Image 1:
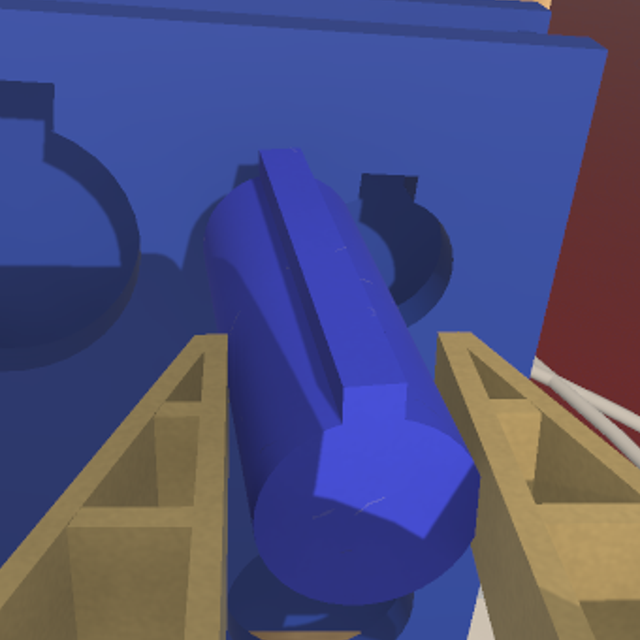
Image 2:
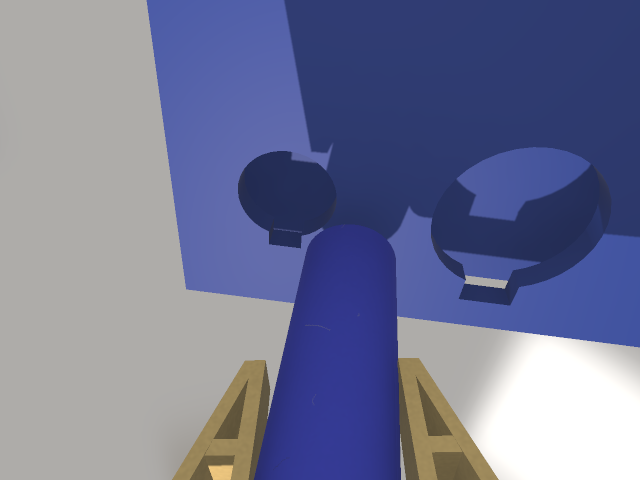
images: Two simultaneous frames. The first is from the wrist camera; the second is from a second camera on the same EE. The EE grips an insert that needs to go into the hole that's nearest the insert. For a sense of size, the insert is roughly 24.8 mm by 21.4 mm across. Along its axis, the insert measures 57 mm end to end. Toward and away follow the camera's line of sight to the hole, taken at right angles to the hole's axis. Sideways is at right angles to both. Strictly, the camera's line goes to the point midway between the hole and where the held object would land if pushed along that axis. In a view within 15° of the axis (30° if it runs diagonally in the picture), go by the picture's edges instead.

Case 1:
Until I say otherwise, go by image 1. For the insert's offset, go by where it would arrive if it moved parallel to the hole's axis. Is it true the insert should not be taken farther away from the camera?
No

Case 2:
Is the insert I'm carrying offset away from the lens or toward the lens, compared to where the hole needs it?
It's offset toward the lens.

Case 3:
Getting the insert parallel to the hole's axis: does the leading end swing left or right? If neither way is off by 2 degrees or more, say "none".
none

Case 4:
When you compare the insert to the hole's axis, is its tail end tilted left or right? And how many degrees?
right, 1 degree

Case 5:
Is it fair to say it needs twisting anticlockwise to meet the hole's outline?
No

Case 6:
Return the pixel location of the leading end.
[279, 243]

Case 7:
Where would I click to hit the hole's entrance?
[375, 268]

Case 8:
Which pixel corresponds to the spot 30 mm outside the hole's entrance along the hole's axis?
[423, 376]

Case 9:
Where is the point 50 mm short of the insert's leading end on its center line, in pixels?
[354, 469]

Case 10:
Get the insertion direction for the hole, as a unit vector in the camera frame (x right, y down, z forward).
[-0.08, -0.41, 0.91]

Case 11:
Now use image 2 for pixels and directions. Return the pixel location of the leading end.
[350, 261]

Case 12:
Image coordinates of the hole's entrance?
[287, 196]

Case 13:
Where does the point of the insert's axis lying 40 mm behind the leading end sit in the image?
[334, 414]

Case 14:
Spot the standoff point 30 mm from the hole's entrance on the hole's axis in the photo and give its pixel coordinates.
[262, 278]

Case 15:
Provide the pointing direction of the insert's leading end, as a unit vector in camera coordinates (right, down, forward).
[0.10, -0.60, 0.79]

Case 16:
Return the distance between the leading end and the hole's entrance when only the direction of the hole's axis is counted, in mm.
10.9 mm

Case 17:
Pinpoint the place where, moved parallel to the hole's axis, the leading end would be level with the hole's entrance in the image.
[352, 234]

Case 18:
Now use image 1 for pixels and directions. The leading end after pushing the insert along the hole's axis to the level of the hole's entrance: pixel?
[270, 211]
